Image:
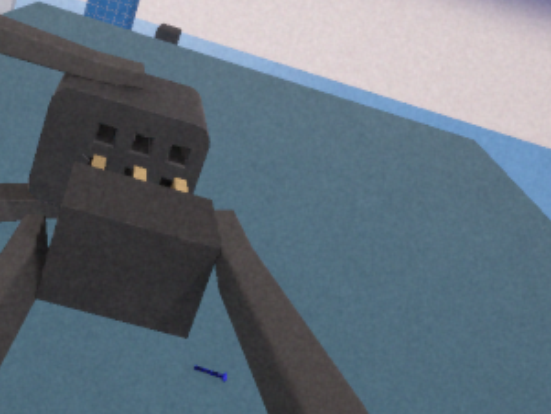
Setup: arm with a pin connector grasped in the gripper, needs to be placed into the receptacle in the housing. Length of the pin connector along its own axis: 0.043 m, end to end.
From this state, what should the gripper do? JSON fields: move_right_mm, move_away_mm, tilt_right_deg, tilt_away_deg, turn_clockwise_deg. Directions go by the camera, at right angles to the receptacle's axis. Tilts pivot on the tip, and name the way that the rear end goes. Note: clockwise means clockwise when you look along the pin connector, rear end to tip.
{"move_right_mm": 0.4, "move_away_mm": 0.3, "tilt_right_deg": 0, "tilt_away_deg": 0, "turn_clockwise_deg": 0}
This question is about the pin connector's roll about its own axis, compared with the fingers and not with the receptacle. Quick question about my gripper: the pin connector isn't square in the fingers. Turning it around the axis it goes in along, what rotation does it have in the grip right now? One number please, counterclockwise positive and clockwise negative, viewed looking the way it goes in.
-18°
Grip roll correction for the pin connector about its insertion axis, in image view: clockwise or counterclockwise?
counterclockwise
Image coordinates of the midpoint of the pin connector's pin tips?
[133, 191]
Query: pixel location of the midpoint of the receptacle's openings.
[136, 162]
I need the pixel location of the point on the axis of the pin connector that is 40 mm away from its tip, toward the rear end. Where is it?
[126, 266]
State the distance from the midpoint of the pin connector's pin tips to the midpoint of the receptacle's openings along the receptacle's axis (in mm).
23 mm
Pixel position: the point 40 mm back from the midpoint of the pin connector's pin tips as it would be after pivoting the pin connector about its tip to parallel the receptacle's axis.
[126, 266]
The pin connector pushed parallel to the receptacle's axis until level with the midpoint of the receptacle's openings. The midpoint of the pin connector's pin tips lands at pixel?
[135, 161]
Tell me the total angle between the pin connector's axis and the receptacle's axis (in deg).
0°
